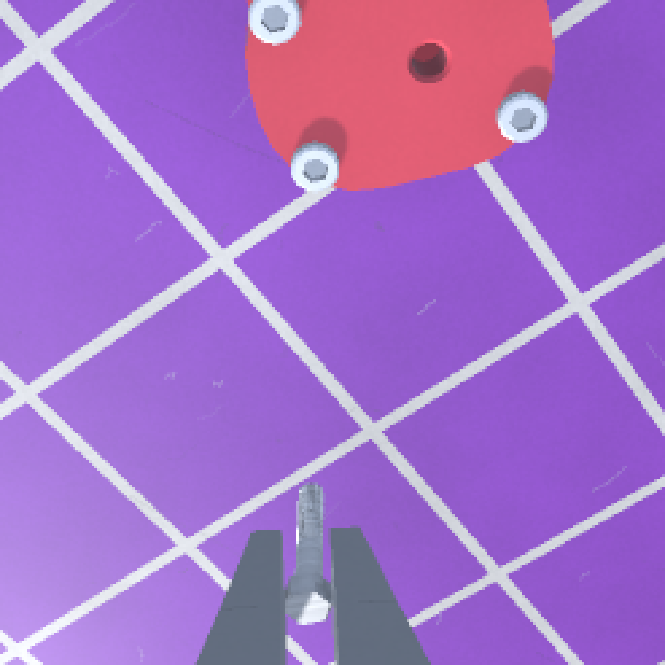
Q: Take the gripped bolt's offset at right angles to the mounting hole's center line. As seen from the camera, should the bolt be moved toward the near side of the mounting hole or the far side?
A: near

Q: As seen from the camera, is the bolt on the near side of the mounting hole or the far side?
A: far

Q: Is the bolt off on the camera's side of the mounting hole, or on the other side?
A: the other side

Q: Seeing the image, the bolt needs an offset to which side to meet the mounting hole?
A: The right

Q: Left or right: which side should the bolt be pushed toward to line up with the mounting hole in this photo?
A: right

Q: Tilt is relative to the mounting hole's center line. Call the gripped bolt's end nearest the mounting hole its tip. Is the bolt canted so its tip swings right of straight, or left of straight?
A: Right

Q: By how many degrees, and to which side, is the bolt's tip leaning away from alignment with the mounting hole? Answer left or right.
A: 3 degrees, right

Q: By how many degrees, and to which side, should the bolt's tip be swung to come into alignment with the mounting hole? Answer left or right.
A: 3 degrees, left
